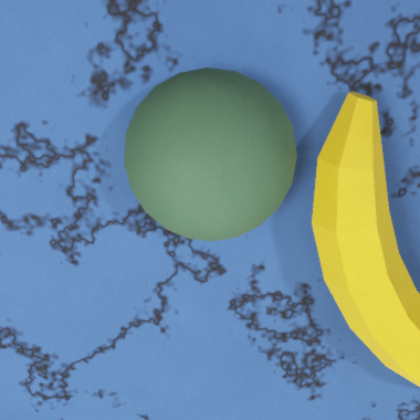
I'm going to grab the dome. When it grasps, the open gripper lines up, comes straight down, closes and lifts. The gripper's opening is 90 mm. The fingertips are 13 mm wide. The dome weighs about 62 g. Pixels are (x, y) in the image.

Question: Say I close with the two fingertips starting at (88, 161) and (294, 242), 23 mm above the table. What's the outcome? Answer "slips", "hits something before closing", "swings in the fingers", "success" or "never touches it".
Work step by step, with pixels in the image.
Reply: Way in: clear.
The fingers overlap it by 13 mm from their tips.
They meet a corner or a slope.
That's too steep for friction to hold.
Answer: slips
